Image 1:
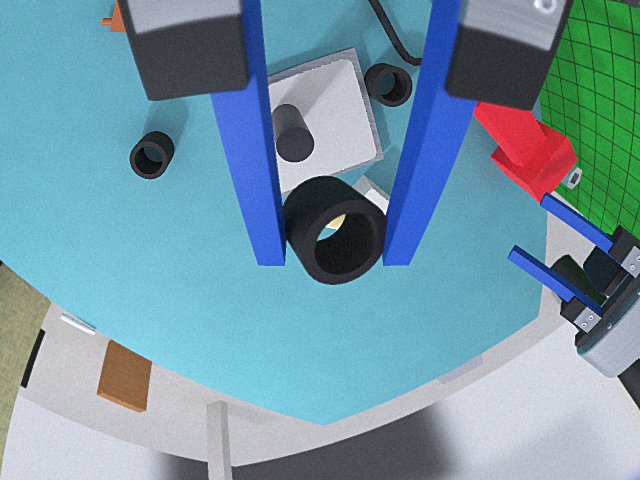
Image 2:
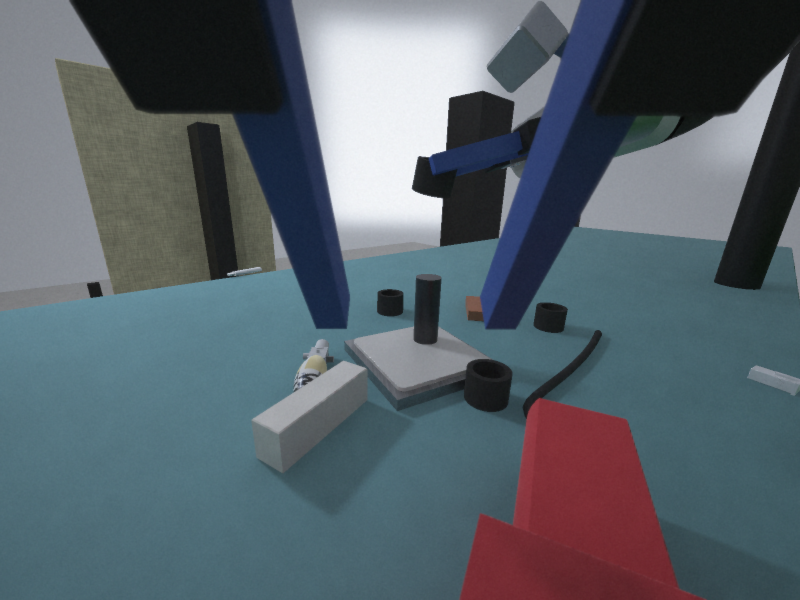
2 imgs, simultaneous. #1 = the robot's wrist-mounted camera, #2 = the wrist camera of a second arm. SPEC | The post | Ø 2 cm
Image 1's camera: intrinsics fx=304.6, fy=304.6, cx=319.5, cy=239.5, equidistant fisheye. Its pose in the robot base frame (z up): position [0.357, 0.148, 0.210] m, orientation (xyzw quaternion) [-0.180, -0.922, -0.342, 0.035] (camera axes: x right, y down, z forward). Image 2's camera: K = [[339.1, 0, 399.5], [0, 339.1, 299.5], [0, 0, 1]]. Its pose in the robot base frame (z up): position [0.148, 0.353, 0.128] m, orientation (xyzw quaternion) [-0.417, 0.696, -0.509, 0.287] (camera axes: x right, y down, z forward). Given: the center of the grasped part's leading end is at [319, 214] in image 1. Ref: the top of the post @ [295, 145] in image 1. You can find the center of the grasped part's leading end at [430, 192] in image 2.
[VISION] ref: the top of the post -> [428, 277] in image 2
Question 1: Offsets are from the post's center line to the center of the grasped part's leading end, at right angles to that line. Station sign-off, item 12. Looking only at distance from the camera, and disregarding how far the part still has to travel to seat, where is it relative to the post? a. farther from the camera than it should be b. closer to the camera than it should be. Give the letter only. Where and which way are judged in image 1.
a

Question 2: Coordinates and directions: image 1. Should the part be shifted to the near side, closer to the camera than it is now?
Yes

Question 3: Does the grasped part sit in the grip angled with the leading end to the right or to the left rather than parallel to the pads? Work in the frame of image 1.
left

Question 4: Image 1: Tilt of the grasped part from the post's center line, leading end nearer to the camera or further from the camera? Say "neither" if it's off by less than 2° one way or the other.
further

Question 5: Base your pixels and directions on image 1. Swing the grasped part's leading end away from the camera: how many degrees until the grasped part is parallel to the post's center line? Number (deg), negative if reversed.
-4

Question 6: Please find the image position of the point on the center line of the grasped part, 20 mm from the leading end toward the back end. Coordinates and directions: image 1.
[345, 242]

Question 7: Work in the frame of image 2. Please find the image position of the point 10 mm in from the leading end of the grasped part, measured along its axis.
[434, 178]

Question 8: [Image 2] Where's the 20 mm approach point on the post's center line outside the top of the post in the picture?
[430, 251]

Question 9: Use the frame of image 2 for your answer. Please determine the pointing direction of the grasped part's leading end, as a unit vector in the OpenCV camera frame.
[-0.19, 0.86, 0.48]

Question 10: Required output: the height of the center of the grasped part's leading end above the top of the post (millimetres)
62.5 mm

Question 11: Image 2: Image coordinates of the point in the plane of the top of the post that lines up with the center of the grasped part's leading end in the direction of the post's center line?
[426, 277]

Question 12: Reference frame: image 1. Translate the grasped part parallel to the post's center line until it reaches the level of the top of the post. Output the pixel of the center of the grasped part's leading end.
[296, 148]
